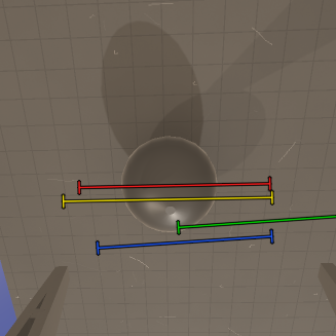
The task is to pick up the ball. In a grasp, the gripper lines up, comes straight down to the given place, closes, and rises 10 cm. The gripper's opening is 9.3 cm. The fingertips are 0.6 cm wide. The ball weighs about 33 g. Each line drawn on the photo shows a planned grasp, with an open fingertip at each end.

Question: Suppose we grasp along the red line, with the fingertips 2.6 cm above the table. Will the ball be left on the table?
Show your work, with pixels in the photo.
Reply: Open fingertips: (79, 187) and (269, 183)
Way in: clear.
The fingers overlap it by 2.1 cm from their tips.
Width at the pads: 4.6 cm
Once gripped, the pads press on it about 10° from head-on.
Weight: about 33 g
Center of mass: (168, 183), 0.1 cm horizontally from the middle of where it's gripped
The pads can hold that.
Answer: No
